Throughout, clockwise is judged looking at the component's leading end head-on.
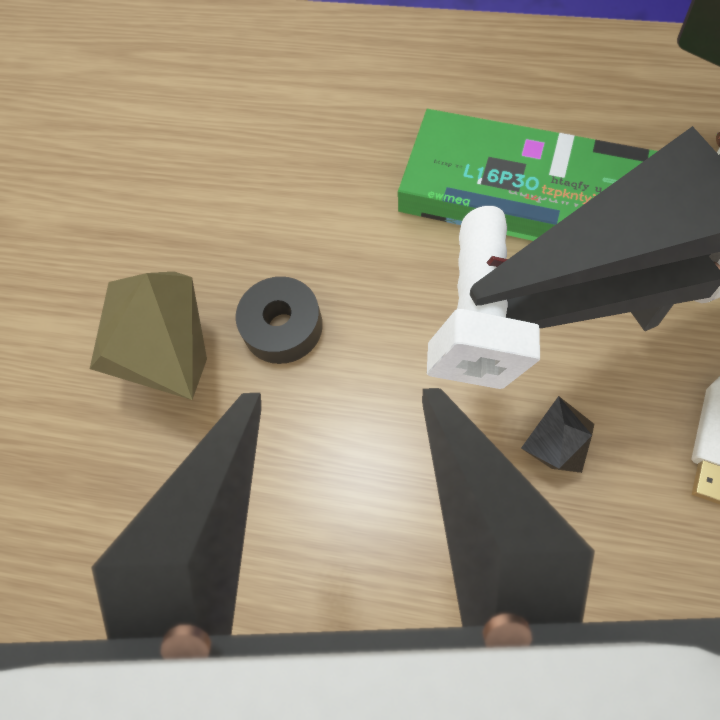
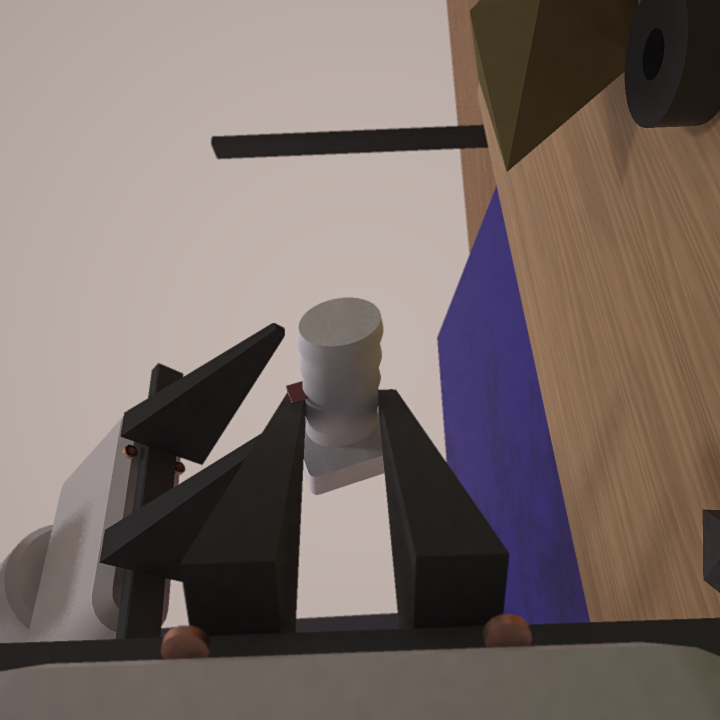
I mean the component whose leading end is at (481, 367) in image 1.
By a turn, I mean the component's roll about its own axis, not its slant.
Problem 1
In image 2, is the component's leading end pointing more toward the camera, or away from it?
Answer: away
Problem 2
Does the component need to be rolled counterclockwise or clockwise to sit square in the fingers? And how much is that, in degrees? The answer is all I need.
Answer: counterclockwise, 18 degrees
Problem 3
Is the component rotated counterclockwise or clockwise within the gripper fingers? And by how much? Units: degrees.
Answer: clockwise, 18 degrees
